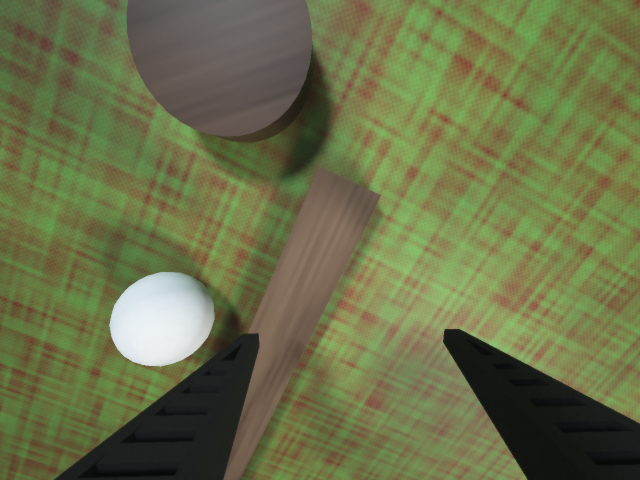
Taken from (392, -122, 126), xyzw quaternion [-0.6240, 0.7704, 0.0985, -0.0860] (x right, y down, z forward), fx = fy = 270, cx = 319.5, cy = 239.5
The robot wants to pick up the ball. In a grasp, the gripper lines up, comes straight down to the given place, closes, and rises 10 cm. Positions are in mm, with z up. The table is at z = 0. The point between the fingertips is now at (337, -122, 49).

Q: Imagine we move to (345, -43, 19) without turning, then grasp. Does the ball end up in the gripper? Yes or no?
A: Yes

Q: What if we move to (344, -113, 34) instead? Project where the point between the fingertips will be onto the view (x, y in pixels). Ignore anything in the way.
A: (319, 302)

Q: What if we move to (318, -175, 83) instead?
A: (626, 465)

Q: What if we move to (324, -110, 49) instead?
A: (322, 377)

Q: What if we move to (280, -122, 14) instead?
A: (362, 390)
